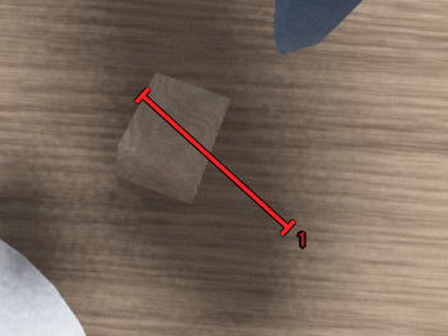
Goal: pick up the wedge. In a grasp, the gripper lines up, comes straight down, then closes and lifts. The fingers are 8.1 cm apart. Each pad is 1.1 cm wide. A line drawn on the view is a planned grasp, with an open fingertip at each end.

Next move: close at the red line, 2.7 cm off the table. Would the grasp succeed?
No
